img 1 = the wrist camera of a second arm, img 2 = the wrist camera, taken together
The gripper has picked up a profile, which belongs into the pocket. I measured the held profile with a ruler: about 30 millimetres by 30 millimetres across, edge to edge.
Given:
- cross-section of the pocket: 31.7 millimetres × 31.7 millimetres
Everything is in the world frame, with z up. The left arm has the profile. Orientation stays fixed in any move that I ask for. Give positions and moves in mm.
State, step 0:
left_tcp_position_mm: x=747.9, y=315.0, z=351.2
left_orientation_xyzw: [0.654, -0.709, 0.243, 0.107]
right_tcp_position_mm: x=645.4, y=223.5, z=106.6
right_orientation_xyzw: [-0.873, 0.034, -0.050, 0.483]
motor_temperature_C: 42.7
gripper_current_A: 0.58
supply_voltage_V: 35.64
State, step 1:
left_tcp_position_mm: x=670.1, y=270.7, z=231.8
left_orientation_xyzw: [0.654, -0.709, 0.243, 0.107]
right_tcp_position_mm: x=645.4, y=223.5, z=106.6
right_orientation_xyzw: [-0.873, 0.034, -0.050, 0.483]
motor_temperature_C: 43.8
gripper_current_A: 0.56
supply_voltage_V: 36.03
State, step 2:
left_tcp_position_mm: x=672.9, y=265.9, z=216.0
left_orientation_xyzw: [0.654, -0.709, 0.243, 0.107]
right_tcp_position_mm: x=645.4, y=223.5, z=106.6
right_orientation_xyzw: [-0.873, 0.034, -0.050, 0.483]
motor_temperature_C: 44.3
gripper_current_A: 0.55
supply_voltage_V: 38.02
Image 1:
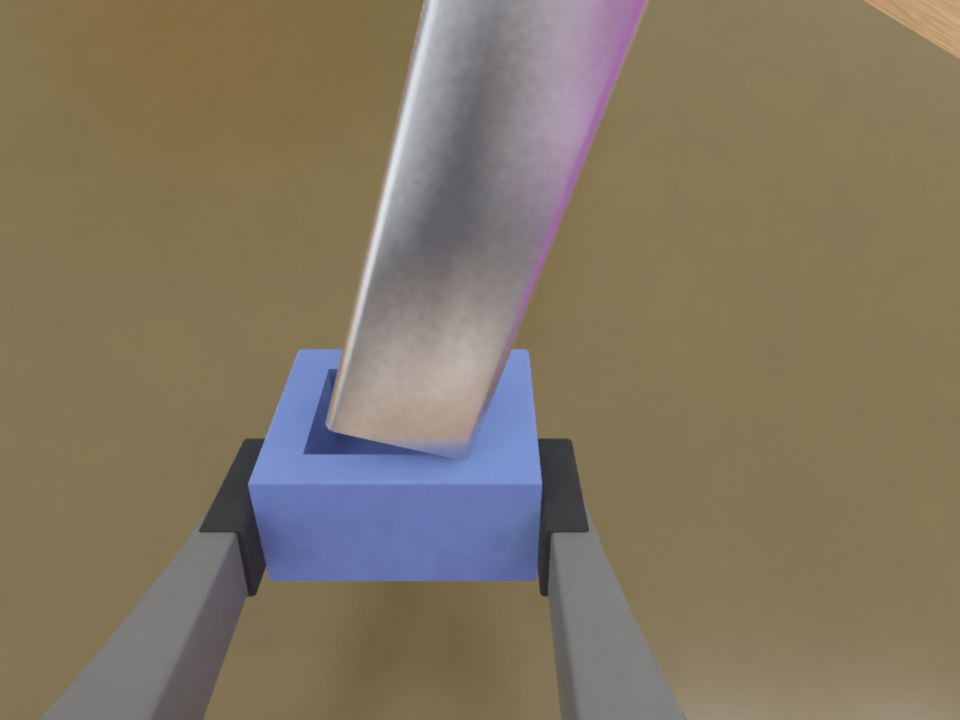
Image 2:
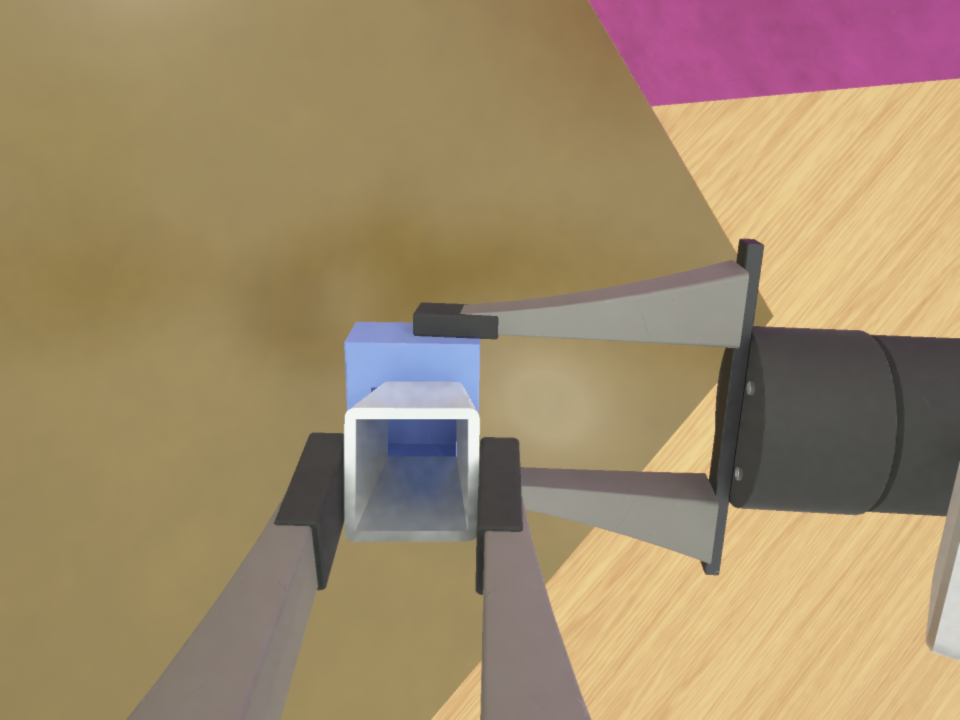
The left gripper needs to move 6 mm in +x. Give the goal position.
x=678.9, y=265.9, z=216.0
